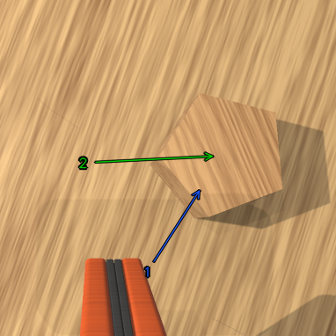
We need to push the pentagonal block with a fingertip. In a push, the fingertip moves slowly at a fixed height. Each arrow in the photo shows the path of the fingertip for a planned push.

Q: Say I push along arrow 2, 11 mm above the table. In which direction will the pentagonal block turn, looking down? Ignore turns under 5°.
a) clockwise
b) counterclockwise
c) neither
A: c
